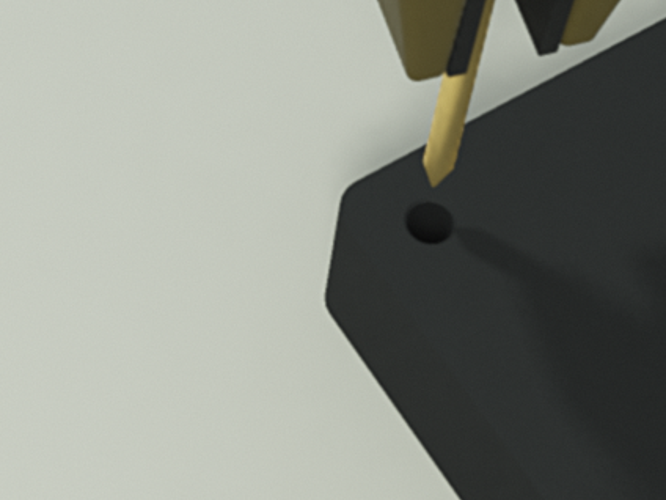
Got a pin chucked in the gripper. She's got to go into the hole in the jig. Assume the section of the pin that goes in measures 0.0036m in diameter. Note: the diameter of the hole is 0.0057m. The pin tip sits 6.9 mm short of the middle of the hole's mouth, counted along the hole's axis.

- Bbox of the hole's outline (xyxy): [406, 200, 454, 242]

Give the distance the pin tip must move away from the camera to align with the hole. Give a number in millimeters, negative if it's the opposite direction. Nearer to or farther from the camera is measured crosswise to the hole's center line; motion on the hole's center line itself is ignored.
-1.0
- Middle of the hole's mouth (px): (430, 221)
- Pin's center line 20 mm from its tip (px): (455, 94)
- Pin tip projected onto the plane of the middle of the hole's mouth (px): (426, 213)
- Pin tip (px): (433, 184)
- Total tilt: 0 degrees
